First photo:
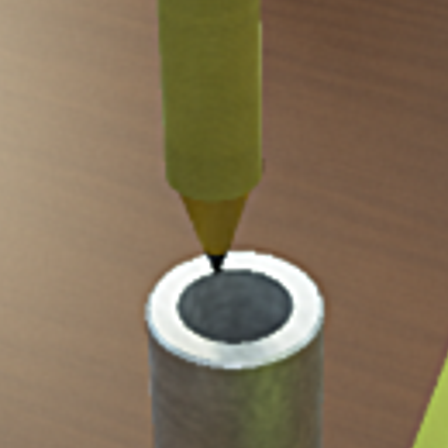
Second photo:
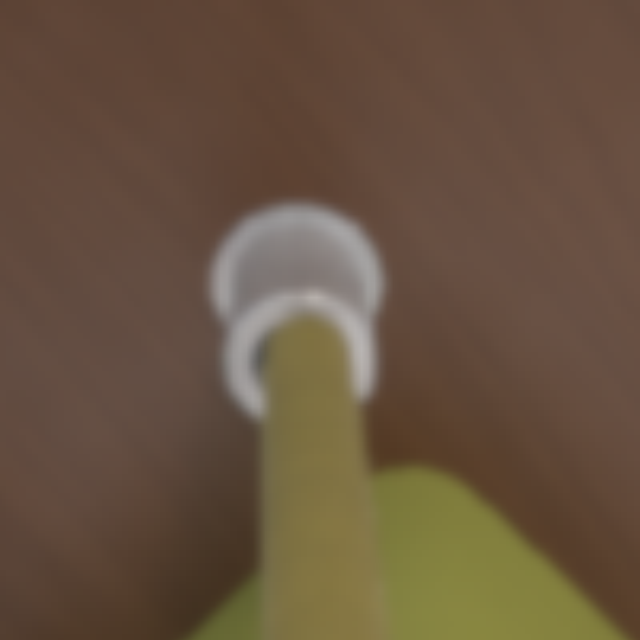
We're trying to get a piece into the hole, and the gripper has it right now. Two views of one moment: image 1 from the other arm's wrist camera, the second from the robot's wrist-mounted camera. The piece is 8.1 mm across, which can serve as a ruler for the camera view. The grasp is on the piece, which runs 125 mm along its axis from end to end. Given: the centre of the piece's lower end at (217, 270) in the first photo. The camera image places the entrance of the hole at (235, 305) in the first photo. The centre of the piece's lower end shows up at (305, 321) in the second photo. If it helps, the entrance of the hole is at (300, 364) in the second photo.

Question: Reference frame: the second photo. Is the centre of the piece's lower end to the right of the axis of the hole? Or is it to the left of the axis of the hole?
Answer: right
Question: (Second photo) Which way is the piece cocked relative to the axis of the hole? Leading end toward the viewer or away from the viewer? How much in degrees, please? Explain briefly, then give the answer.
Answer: Leading end at (305, 321)
50 mm back along its center line: (318, 518)
If it were straight, that would be at (318, 518)
The difference has a component of 0.0 px away from the viewer
At about 12.08 px/mm, that's 0.0 / 12.08 = 0.0 mm
Its rear end leans asin(0.0 / 50) = 0° that way
=> 0°
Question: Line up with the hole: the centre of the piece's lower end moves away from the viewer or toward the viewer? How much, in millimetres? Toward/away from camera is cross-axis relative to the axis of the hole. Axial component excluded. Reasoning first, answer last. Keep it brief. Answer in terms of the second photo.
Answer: The second photo: leading end at (305, 321), hole at (300, 364)
The first photo: leading end at (217, 270), hole at (235, 305)
Let g be the gap along the axis, d the offset away from the second photo's camera, and s the offset to the right in the second photo
s ≈ 0.8 mm
In the second photo it looks -4.4 mm out along the axis: 0.32 g + 0.95 d - 0.01 s = -4.4
In the first photo it looks 3.0 mm out along the axis: 0.77 g - 0.57 d + 0.29 s = 3.0
Solving: g = 0.1 mm, d = -4.7 mm
=> 4.7 mm away
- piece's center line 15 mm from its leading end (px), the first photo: (212, 128)
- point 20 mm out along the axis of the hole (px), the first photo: (230, 111)
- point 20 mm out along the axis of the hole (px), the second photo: (304, 433)
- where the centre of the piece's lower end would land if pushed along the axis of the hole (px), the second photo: (305, 320)
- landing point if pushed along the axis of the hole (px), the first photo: (217, 272)
